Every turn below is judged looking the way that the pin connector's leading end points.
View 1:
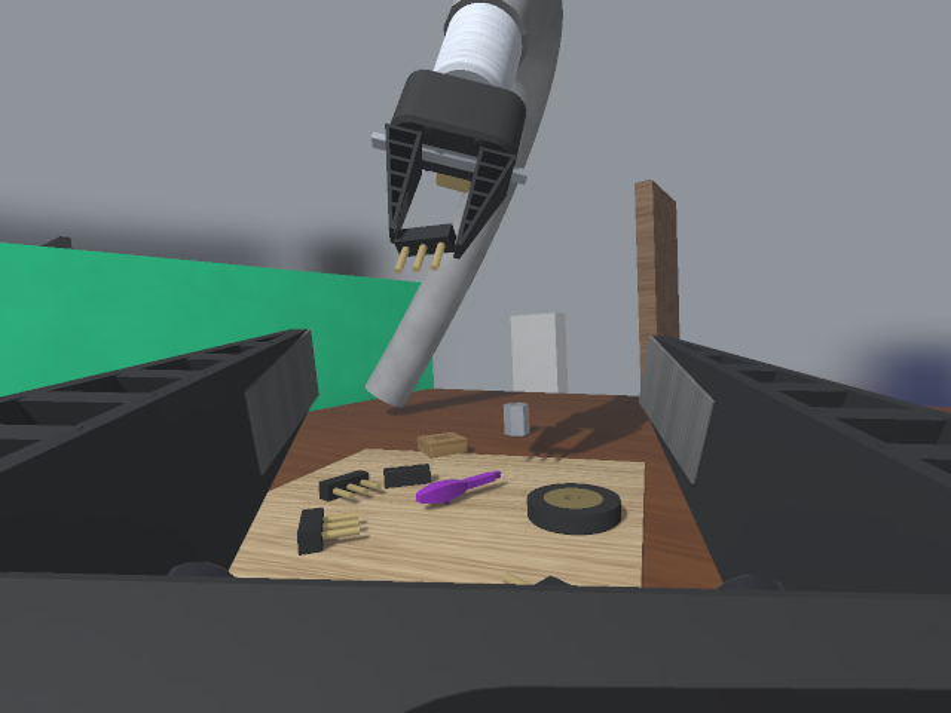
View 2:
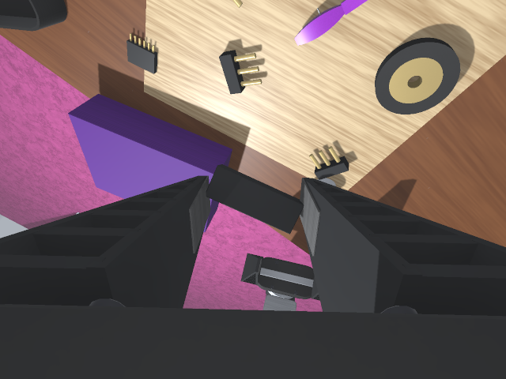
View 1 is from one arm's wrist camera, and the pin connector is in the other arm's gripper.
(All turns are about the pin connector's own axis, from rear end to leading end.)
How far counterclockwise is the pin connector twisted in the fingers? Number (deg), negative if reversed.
-23

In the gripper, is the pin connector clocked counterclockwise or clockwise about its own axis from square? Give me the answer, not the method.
Clockwise
